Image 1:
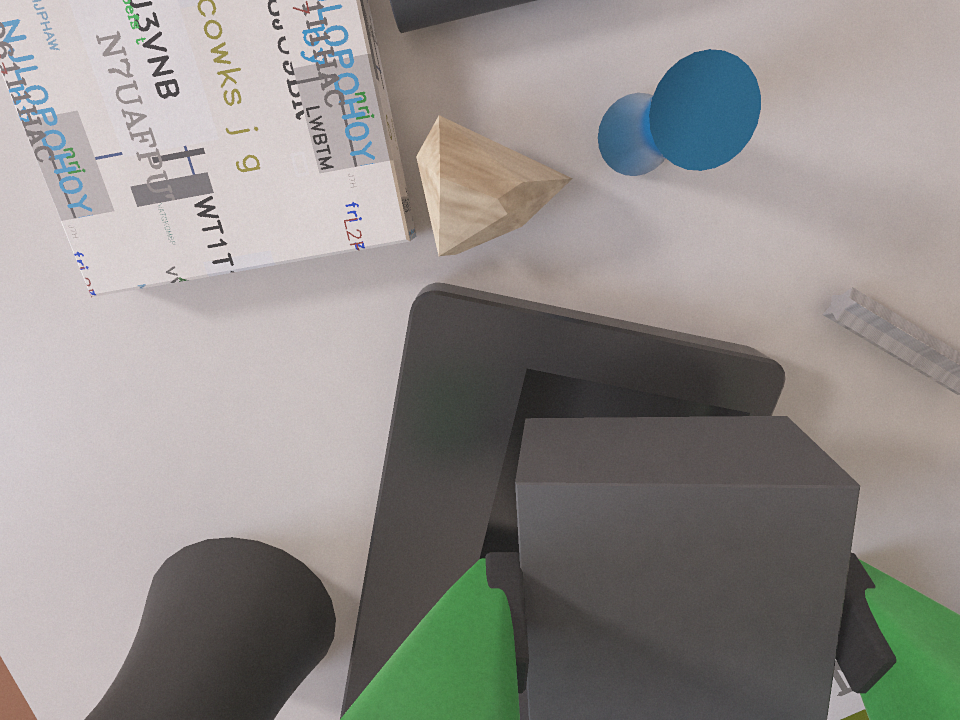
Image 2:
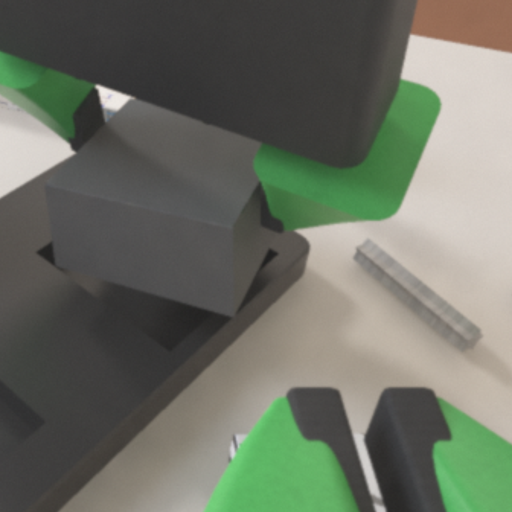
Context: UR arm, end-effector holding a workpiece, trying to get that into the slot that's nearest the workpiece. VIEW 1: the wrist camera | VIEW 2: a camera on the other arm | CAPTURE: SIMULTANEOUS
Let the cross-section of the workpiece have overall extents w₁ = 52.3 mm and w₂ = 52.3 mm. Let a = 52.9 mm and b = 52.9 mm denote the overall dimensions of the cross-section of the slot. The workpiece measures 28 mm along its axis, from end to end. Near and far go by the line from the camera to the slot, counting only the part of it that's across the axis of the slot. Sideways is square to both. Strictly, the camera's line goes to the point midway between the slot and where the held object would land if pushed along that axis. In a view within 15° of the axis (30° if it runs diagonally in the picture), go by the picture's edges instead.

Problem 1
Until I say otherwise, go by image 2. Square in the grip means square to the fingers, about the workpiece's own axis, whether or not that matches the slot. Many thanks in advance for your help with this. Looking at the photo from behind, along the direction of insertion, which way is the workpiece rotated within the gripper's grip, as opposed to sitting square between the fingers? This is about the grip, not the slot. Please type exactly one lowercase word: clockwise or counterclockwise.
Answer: counterclockwise

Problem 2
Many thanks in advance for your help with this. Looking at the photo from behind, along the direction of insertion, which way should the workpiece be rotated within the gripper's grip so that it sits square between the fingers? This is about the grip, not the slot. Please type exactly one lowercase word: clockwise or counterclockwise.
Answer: clockwise

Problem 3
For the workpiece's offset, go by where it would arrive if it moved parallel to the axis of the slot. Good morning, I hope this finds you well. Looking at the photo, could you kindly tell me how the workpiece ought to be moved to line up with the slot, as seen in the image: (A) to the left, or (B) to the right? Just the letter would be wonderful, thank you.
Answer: A

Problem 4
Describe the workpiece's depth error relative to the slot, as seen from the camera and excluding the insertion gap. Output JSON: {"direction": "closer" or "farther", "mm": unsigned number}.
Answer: {"direction": "closer", "mm": 4.1}

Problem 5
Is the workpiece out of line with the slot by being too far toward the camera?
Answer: Yes

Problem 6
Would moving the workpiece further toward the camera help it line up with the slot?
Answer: No

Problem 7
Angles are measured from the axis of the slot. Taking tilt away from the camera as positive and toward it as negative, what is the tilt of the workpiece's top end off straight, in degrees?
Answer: +4°

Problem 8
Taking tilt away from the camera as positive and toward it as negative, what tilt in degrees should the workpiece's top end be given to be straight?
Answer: -4°

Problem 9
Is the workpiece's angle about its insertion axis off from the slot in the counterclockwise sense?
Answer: Yes.

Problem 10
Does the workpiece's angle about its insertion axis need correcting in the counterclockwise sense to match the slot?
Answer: No.

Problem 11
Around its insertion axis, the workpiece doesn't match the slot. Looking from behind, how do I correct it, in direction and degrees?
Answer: Clockwise by 16°

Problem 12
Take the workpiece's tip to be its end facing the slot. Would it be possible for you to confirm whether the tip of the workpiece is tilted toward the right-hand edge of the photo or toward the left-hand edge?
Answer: It is tilted toward the right-hand edge.

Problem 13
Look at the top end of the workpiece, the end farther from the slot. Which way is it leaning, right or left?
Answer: Left

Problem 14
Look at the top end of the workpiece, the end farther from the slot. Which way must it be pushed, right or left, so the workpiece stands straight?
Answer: Right
